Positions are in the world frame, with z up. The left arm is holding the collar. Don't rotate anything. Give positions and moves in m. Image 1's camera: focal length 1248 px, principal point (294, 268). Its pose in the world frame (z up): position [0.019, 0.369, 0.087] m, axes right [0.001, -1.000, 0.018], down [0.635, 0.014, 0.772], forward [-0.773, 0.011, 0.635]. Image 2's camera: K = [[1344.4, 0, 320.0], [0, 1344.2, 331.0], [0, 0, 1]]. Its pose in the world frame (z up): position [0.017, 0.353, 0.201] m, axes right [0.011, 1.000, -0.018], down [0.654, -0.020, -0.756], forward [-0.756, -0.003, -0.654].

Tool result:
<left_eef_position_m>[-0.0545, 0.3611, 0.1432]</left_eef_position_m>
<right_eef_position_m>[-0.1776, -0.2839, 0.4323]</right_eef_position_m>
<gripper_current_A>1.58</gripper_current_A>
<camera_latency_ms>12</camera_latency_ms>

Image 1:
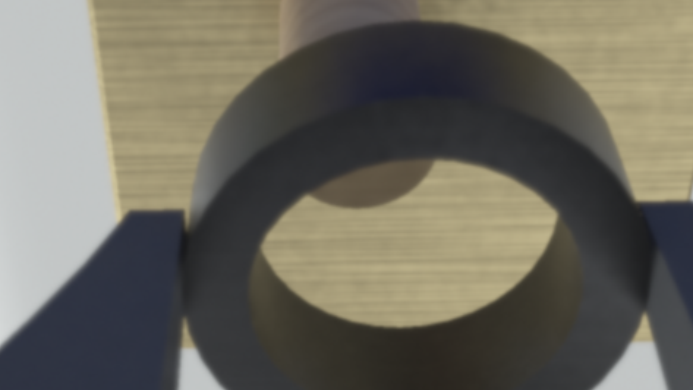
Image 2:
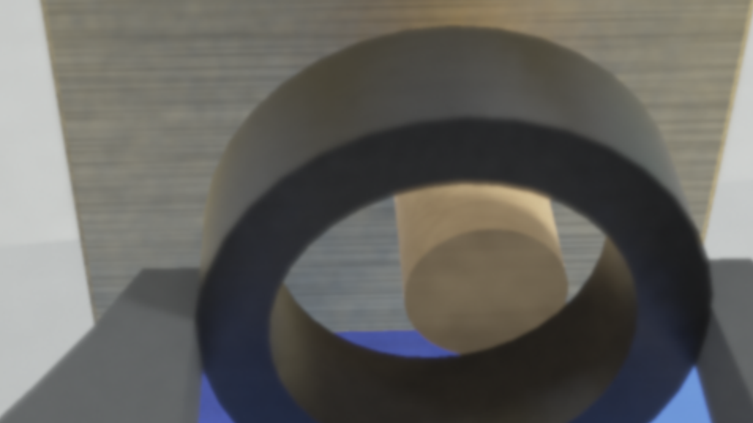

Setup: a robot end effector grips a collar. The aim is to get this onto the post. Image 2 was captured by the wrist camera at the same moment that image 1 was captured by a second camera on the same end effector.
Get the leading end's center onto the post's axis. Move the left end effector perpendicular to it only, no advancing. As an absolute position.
[-0.0545, 0.3648, 0.1372]
